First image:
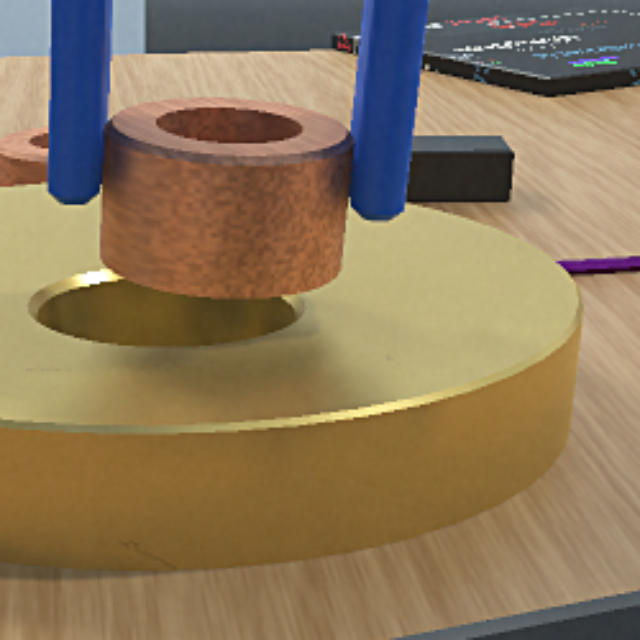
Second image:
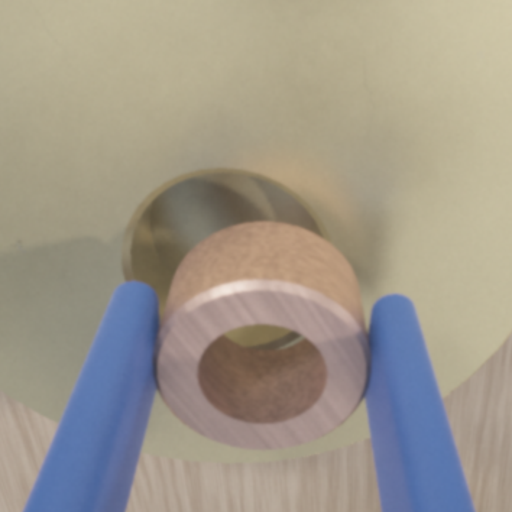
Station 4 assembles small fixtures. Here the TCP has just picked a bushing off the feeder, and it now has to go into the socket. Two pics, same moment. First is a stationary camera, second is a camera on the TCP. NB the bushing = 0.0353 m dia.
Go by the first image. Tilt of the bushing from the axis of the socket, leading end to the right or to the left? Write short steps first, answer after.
Leading end at (219, 258)
10 mm back along its center line: (224, 191)
If it were straight, that would be at (221, 190)
The difference has a component of 3.4 px to the right
At about 6.97 px/mm, that's 3.4 / 6.97 = 0.5 mm
Its tail end leans asin(0.5 / 10) = 3° that way, so its leading end points to the left
Answer: left
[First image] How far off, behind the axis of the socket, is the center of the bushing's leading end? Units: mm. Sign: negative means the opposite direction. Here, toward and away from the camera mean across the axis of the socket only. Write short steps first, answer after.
The first image: leading end at (219, 258), socket at (165, 303)
The second image: leading end at (265, 306), socket at (228, 269)
Let g be the gap along the axis, d the offset away from the first image's camera, and s the offset to the right in the first image
s ≈ 7.9 mm
In the first image it looks 6.6 mm out along the axis: 0.96 g + 0.29 d = 6.6
In the second image it looks 4.9 mm out along the axis: 0.5 g - 0.84 d - 0.19 s = 4.9
Solving: g = 7.8 mm, d = -3.0 mm
Answer: -3.0
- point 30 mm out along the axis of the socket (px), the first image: (167, 101)
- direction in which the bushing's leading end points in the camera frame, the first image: [-0.03, 0.89, 0.45]
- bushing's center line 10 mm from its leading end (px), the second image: (264, 339)
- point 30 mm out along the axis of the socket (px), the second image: (204, 364)
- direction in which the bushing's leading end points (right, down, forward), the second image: [-0.03, -0.51, 0.86]
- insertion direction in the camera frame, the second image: [0.02, -0.47, 0.88]
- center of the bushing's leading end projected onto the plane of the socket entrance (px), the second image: (269, 284)
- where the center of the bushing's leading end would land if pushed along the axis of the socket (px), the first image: (218, 309)
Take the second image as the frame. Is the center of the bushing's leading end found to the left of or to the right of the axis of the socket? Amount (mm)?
8.3 mm right
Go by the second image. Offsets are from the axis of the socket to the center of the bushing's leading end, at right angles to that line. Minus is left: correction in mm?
-8.3 mm
